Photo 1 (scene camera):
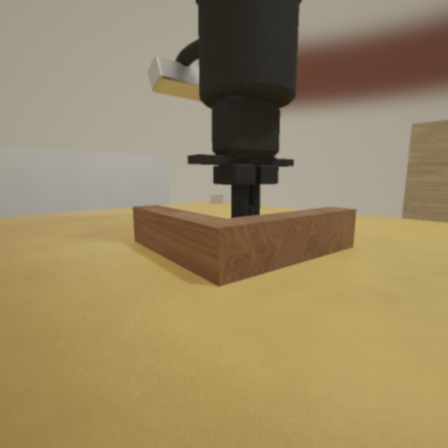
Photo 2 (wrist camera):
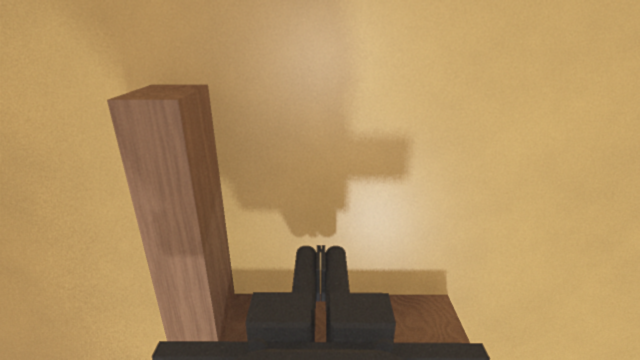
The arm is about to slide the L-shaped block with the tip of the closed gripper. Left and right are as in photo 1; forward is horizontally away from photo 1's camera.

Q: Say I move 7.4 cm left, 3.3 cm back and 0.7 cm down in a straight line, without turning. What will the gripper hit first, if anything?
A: The L-shaped block
